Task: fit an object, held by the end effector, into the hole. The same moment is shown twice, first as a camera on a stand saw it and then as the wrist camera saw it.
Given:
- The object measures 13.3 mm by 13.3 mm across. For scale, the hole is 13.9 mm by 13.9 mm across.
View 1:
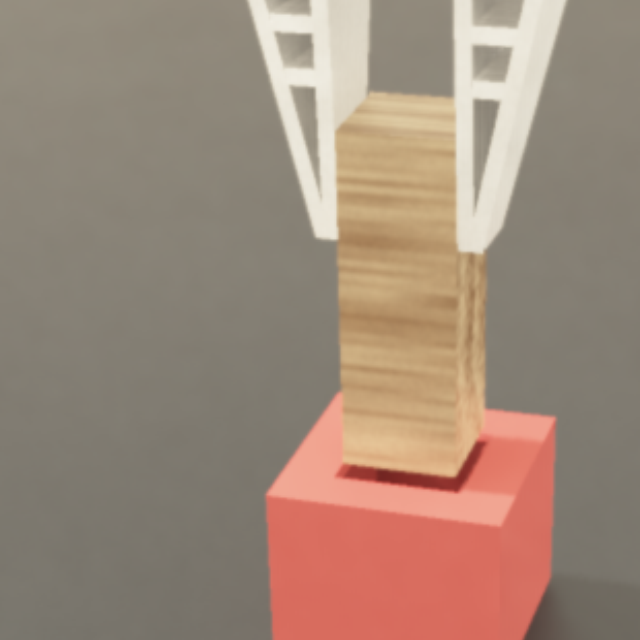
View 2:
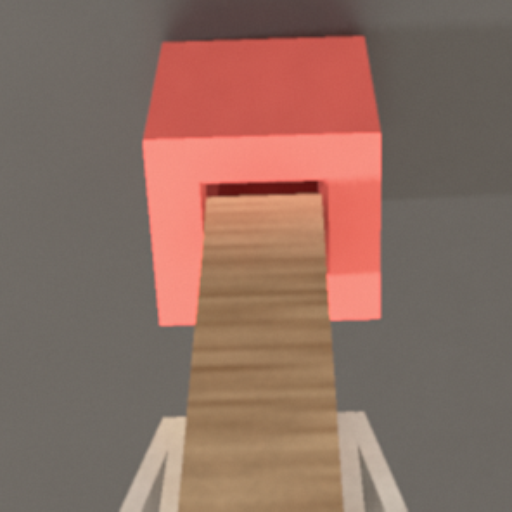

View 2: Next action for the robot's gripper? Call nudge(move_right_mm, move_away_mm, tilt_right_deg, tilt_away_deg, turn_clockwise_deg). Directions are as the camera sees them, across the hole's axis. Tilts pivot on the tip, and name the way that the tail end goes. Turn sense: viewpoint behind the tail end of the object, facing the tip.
nudge(0.0, -0.1, 0, 0, 0)
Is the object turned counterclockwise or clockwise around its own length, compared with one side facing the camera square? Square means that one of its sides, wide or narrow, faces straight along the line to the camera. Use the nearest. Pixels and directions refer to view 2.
counterclockwise
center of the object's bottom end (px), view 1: (414, 444)
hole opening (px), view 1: (415, 455)
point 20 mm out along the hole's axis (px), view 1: (414, 298)
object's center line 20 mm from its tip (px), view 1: (413, 285)
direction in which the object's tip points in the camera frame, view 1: [0.04, 0.86, 0.51]
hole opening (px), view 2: (266, 232)
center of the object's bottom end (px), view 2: (266, 242)
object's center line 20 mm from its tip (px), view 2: (265, 378)
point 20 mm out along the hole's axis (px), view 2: (265, 365)
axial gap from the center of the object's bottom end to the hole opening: 2 mm
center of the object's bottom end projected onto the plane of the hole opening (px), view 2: (266, 233)
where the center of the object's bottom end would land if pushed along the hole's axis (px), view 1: (414, 456)
